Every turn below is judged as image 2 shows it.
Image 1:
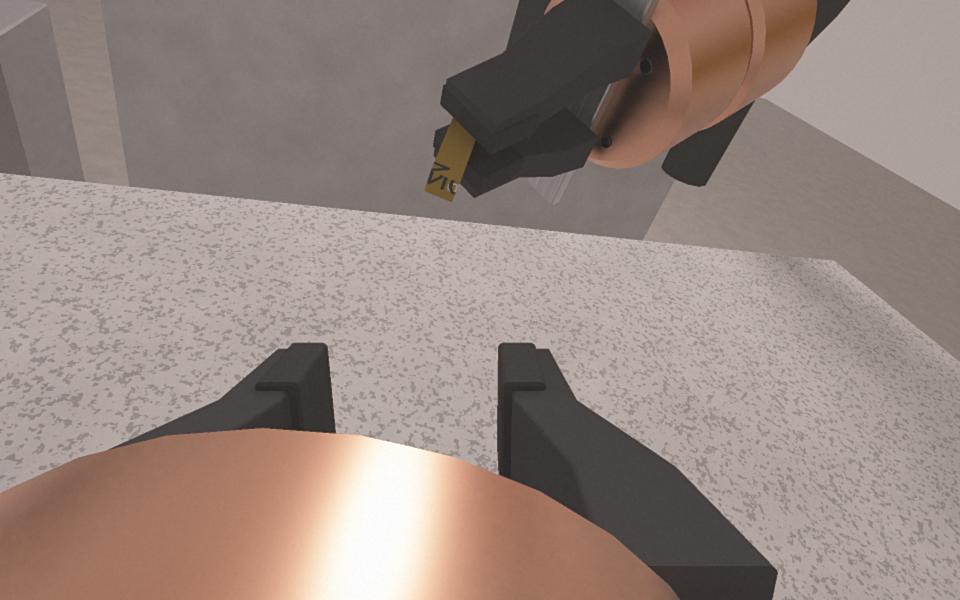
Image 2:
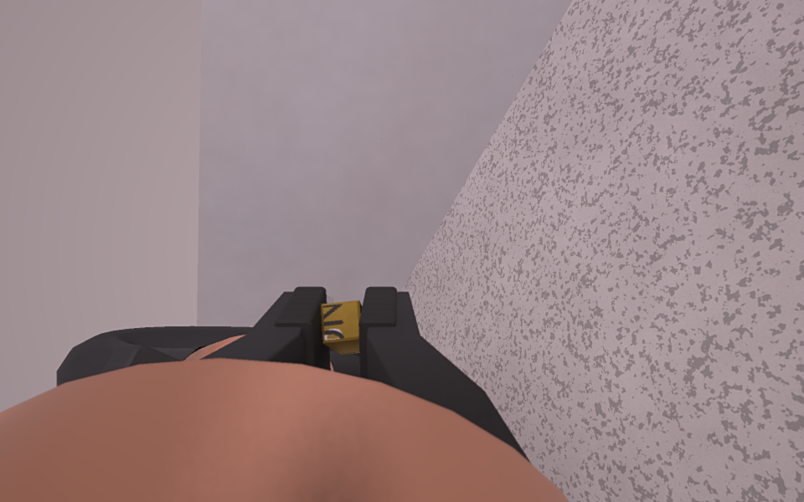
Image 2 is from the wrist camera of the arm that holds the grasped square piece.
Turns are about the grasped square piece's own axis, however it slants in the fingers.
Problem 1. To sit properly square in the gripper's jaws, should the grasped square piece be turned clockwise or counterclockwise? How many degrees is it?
Clockwise, 6°

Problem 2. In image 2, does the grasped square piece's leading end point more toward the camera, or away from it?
Away
